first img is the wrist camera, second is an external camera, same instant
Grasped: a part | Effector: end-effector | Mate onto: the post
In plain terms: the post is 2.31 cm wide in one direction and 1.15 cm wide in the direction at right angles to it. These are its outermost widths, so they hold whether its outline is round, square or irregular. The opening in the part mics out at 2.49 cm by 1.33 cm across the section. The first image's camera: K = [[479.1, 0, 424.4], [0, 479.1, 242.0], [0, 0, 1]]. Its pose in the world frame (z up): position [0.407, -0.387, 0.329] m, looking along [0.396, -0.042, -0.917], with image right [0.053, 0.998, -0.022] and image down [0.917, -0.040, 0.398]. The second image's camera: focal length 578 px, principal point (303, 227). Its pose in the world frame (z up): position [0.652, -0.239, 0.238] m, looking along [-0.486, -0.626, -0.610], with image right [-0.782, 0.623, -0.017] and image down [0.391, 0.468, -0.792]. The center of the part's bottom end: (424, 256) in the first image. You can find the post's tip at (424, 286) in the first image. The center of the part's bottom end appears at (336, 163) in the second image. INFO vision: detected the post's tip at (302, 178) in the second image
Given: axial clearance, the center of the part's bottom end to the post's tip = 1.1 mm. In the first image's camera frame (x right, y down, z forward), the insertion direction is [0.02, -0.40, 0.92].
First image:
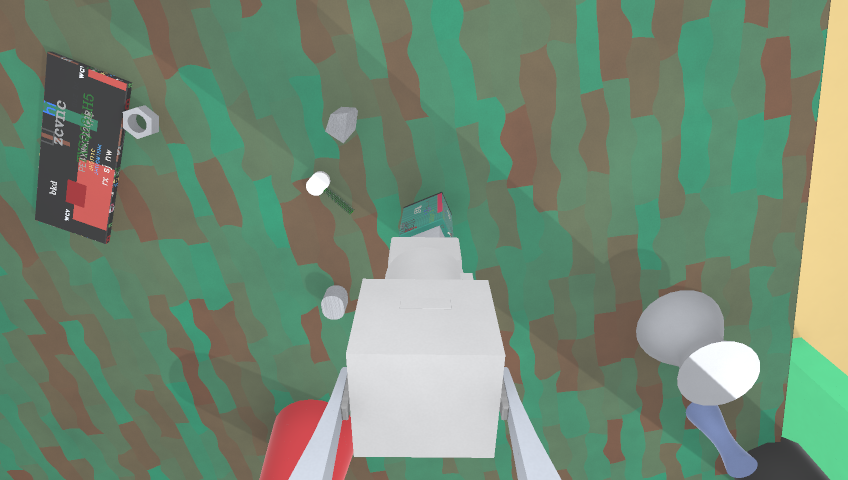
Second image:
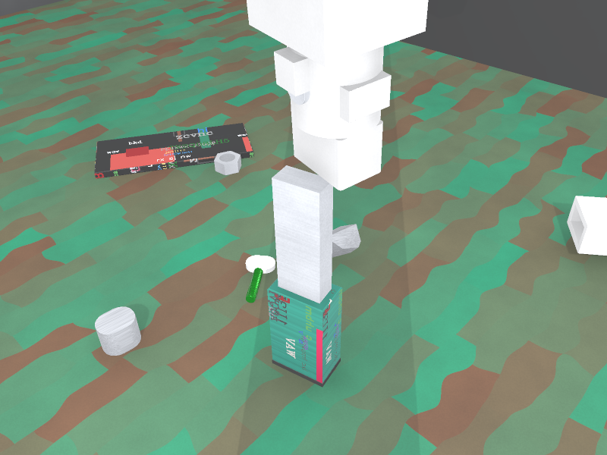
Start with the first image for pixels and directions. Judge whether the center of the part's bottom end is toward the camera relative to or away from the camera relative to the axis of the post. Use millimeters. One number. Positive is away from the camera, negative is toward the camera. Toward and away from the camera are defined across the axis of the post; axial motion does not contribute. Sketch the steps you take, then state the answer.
The first image: leading end at (424, 256), post at (424, 286)
The second image: leading end at (336, 163), post at (302, 178)
Let g be the gap along the axis, d the offset away from the first image's camera, and s the offset to the right in the first image
s ≈ -0.4 mm
In the first image it looks -14.9 mm out along the axis: 0.48 g + 0.88 d = -14.9
In the second image it looks 6.2 mm out along the axis: 0.84 g - 0.29 d - 0.46 s = 6.2
Solving: g = 1.1 mm, d = -17.5 mm
Answer: -17.5

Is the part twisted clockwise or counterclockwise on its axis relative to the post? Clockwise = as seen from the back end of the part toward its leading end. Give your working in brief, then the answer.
Across its leading end, its midline runs from (391, 256) to (458, 257)
Matched to the post, that would run from (394, 268) to (455, 244)
So it's rolled about 24° clockwise
Answer: Clockwise

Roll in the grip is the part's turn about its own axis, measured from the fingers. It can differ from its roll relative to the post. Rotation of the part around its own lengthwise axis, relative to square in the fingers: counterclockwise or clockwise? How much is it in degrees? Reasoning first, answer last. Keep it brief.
Across its leading end, its midline runs from (391, 256) to (458, 257)
Square in the fingers, that would run from (391, 256) to (458, 256)
So it's rolled about 1° clockwise
Answer: Clockwise, 1°

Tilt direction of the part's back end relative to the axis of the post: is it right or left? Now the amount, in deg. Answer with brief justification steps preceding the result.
Leading end at (424, 256)
50 mm back along its center line: (424, 313)
If it were straight, that would be at (422, 308)
The difference has a component of 3.0 px right
At about 2.41 px/mm, that's 3.0 / 2.41 = 1.2 mm
Its back end leans asin(1.2 / 50) = 1° that way, so its leading end points left
Answer: Right, 1°

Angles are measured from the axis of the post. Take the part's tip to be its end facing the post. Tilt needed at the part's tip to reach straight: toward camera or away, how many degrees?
Away, 3°

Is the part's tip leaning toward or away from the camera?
It's leaning toward the camera.
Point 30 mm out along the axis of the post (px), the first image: (422, 316)
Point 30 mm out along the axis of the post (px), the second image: (301, 113)
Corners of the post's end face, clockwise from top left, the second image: (271, 177), (286, 165), (333, 179), (319, 193)
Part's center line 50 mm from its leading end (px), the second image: (335, 51)
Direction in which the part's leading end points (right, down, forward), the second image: [0.05, 0.76, 0.65]
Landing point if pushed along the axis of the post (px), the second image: (336, 165)
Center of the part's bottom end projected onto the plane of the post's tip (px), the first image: (424, 255)
